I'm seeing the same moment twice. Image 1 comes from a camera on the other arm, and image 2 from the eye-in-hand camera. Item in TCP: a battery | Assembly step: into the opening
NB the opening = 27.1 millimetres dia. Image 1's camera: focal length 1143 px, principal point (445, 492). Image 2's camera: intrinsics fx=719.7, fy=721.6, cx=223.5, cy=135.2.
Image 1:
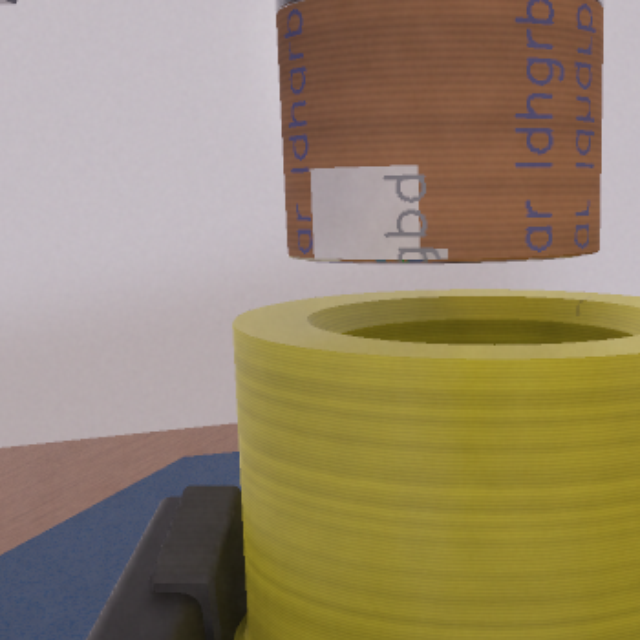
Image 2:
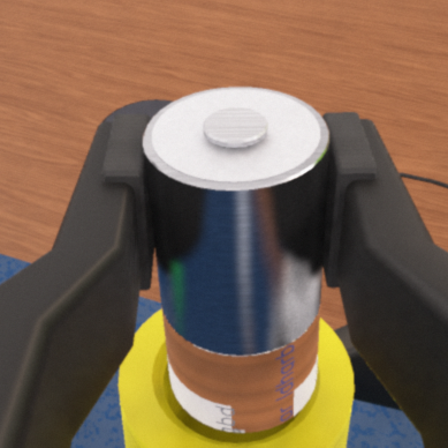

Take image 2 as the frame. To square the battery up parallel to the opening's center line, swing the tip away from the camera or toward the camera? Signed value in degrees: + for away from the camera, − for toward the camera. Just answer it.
-1
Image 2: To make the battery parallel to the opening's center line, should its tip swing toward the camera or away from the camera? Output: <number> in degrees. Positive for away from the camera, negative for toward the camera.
-1
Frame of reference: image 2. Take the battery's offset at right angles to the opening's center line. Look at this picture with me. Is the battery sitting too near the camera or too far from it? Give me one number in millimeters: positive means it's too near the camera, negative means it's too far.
+4 mm
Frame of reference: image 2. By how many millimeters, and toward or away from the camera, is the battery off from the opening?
4 mm toward the camera.
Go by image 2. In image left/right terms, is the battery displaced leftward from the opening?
No
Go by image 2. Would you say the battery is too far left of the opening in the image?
No
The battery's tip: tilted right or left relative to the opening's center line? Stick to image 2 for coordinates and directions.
right
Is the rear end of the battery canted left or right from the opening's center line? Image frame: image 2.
left
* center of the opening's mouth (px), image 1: (487, 316)
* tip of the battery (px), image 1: (443, 256)
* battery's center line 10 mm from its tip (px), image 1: (441, 131)
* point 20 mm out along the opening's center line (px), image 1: (489, 70)
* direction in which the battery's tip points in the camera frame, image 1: [0.02, 0.97, 0.25]
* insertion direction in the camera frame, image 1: [0.00, 0.96, 0.28]
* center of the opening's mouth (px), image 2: (236, 371)
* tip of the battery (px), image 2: (243, 368)
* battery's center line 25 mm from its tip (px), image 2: (239, 264)
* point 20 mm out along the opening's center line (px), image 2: (237, 292)
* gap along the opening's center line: 5 mm
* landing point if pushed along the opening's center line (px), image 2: (242, 388)
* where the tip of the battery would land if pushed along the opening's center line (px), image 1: (443, 318)
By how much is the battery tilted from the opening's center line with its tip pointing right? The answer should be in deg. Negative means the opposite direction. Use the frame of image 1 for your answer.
1
